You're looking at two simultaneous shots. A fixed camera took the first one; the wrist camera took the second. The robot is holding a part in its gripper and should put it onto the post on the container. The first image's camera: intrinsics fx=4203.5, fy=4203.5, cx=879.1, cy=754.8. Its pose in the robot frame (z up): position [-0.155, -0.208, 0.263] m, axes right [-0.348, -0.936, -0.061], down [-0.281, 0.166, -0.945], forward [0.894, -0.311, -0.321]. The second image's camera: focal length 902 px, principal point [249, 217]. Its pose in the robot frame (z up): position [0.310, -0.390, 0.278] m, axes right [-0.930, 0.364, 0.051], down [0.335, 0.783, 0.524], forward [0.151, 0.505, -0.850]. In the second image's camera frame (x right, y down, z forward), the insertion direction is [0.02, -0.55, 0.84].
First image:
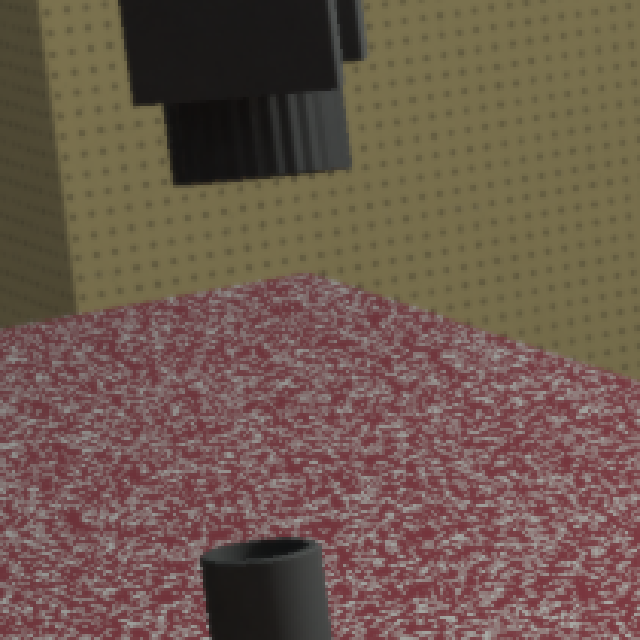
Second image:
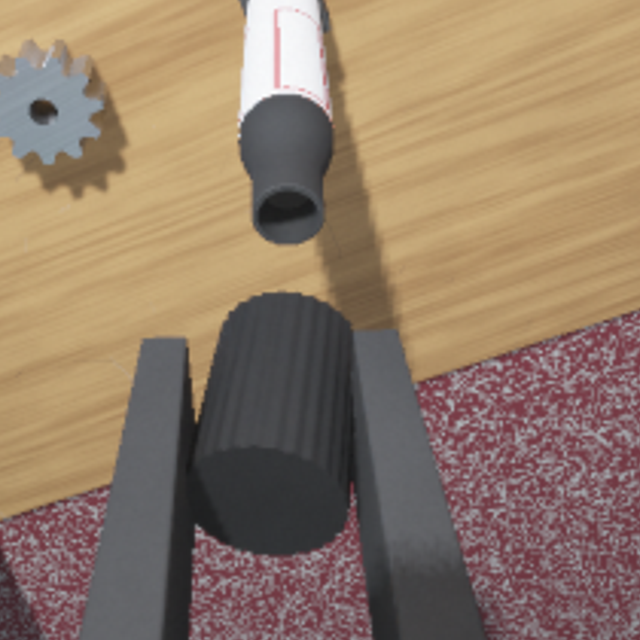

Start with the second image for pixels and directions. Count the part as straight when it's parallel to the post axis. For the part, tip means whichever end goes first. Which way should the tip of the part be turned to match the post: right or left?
Left
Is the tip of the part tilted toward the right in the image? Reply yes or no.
yes
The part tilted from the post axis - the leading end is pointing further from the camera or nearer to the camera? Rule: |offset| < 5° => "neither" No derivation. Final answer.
neither
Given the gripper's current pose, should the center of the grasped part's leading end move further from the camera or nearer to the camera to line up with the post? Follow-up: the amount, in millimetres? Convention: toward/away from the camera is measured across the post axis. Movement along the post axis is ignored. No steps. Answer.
further, 6 mm
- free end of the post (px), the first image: [260, 549]
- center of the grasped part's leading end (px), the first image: [262, 177]
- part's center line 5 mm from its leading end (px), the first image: [257, 134]
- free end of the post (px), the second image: [287, 216]
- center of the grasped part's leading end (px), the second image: [288, 345]
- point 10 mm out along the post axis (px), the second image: [288, 246]
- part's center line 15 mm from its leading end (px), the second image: [277, 420]
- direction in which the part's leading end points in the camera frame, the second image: [0.14, -0.56, 0.81]
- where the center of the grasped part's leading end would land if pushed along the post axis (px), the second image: [285, 191]
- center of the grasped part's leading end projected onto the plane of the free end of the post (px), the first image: [308, 544]
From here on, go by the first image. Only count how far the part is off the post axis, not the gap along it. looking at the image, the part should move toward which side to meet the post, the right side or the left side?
the left side
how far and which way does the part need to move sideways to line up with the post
6 mm left
